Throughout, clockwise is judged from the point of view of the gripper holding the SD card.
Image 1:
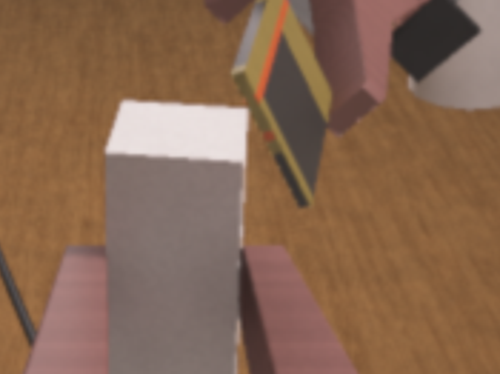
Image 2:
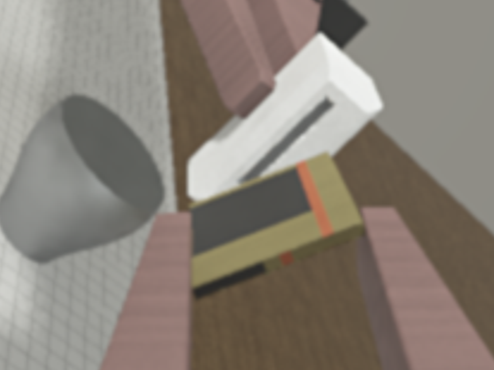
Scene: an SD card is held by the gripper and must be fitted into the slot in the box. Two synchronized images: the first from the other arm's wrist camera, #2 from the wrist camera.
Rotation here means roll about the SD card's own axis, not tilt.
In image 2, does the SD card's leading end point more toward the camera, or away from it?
Away

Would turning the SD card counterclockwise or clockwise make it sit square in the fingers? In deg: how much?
Clockwise, 20°

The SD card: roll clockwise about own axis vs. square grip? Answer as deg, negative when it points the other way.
-20
